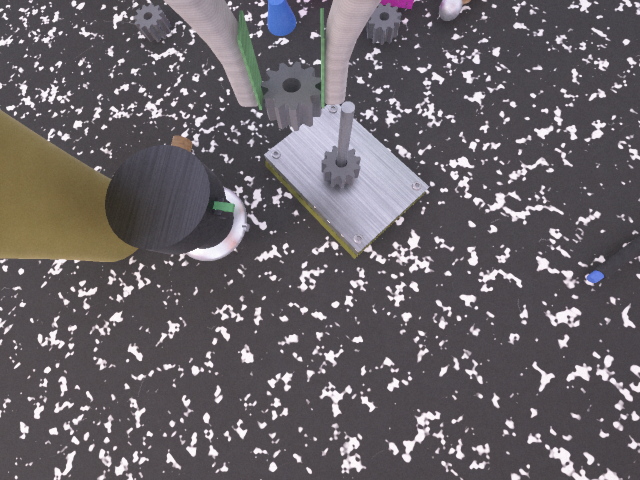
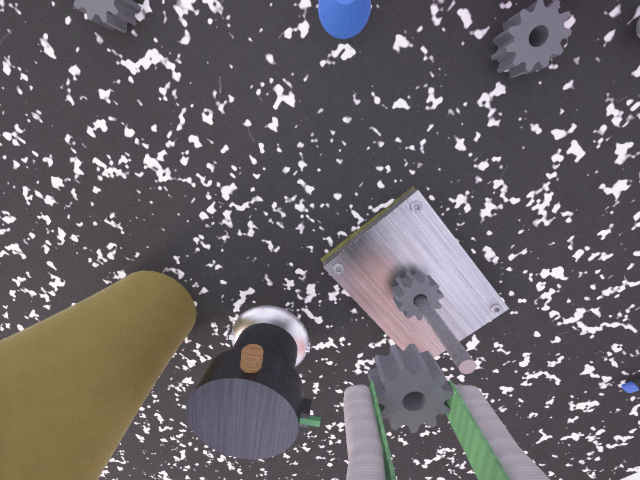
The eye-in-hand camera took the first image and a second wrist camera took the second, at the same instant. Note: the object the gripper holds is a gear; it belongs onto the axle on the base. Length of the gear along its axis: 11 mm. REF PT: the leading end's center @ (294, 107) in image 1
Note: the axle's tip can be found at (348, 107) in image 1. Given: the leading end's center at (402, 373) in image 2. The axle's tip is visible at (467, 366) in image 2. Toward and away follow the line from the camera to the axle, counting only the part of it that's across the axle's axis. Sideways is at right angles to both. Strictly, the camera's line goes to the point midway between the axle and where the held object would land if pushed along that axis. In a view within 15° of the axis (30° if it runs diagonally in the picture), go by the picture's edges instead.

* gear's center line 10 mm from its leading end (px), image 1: (291, 87)
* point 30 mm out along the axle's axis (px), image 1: (356, 35)
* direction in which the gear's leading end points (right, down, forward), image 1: [0.00, 0.29, 0.96]
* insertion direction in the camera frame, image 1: [0.01, 0.24, 0.97]
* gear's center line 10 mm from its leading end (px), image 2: (413, 398)
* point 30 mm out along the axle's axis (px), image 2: (539, 467)
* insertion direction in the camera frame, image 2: [0.00, -0.29, 0.96]
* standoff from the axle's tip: 1.7 mm
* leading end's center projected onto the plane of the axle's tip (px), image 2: (400, 369)
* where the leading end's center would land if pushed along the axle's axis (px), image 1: (294, 110)

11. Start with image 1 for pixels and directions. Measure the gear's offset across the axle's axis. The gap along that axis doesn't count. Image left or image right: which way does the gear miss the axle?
Image left

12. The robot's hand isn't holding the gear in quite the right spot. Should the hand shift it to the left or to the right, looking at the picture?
It should shift it to the right.

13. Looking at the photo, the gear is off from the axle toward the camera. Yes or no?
Yes

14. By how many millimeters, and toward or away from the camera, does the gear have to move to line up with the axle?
1.3 mm away from the camera.

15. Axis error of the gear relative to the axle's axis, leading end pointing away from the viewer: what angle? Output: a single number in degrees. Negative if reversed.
-2.9

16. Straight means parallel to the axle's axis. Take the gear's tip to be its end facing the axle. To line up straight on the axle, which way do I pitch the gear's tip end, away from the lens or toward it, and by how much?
Away from the lens, 2.9°

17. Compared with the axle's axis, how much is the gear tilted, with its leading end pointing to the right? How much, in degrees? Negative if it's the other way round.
-0.6
